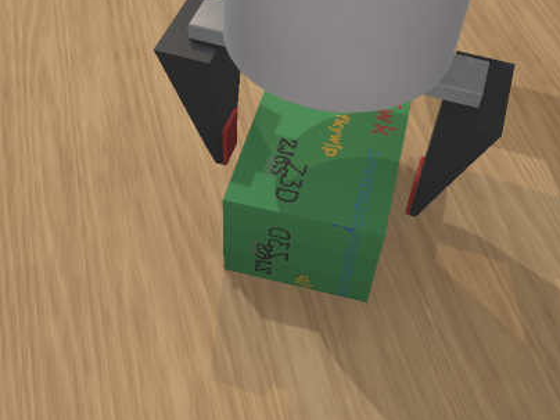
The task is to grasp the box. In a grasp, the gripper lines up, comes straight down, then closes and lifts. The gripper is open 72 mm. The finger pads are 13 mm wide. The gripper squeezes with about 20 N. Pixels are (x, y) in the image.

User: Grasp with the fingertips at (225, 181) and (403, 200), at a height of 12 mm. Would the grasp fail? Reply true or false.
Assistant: false
